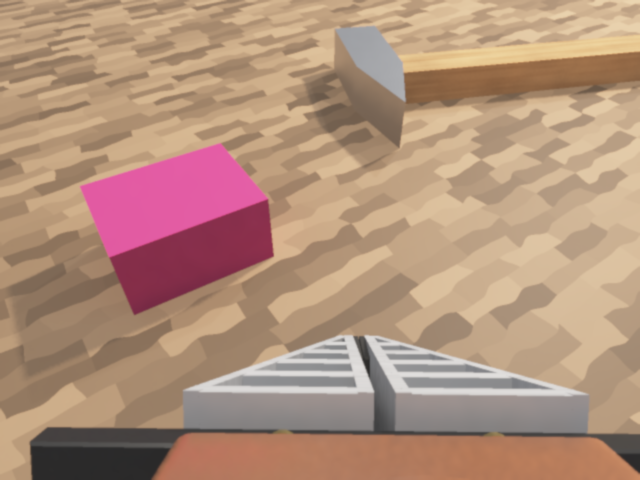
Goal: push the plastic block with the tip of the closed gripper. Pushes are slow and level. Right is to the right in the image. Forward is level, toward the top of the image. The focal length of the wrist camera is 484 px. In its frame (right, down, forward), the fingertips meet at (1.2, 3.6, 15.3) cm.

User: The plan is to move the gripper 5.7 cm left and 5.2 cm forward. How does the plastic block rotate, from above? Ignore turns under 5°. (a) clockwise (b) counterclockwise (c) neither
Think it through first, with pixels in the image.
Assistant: The push goes from (358, 354) to (205, 241).
In the image, it goes mostly left.
The center of mass is at (180, 222).
The push's line passes through the center of mass.
Pushing left, through the center of mass, slides it with almost no turn.
Answer: c
